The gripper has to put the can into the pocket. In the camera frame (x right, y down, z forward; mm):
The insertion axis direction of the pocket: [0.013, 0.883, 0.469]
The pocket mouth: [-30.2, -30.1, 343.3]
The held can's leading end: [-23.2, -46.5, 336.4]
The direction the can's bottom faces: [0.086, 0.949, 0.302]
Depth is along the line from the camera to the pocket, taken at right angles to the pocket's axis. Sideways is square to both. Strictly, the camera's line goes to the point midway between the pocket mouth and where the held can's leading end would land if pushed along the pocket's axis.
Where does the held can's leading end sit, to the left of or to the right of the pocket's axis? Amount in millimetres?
Right, 7.4 mm

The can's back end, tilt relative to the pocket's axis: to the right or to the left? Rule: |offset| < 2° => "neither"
Left

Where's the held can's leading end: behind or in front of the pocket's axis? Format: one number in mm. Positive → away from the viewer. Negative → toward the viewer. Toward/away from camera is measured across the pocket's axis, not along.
1.0

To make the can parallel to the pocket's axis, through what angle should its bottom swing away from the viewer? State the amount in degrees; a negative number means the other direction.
11
